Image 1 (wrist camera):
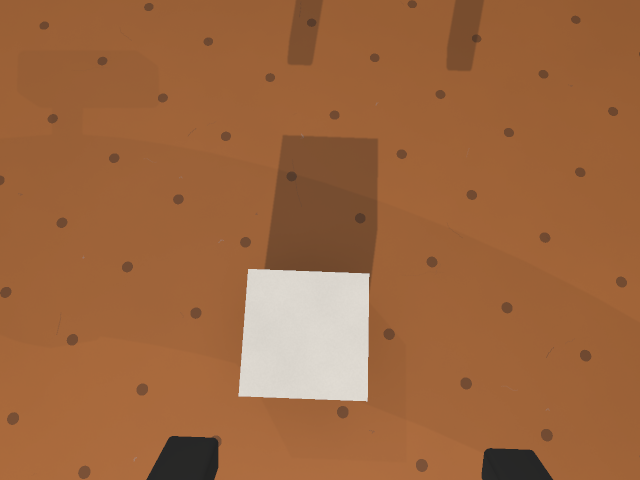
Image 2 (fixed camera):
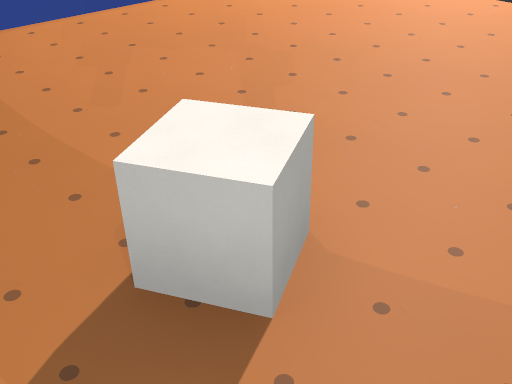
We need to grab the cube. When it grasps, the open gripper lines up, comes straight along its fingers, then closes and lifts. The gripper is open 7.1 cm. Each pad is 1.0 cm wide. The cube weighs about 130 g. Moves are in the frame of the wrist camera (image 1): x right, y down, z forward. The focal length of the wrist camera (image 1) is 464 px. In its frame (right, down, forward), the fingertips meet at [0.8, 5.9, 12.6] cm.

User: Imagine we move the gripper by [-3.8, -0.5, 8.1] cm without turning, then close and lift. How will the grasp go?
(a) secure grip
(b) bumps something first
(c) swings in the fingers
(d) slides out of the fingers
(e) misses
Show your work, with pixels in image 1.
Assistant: Open fingertips: [172, 357] and [331, 363]
Their height above the table: 3.9 cm
Way in: a finger hits the cube at [360, 389].
Answer: b
